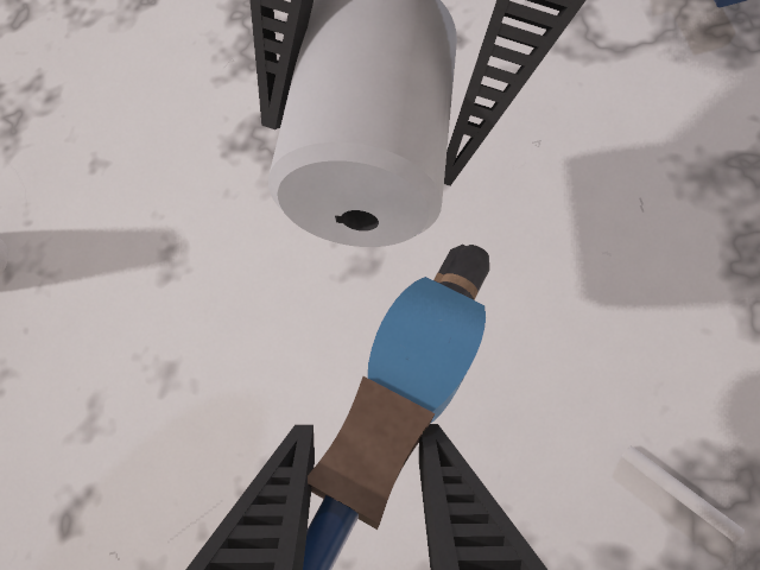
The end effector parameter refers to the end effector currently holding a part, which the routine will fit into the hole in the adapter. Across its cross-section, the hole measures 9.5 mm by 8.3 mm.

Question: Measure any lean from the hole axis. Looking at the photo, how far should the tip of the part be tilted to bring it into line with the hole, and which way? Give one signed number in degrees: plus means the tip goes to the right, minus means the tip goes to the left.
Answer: -21°

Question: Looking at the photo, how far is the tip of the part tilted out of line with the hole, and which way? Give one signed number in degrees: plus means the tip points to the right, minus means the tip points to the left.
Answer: 21°

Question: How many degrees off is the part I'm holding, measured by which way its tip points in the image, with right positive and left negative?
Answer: 21°

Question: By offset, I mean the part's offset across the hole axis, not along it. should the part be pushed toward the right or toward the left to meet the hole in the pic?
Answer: toward the left

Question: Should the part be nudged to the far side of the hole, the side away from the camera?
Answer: Yes

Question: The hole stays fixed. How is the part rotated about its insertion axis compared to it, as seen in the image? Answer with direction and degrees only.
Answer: clockwise 6 degrees

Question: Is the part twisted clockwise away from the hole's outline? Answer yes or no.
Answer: Yes

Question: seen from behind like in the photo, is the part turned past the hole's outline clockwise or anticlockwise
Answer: clockwise
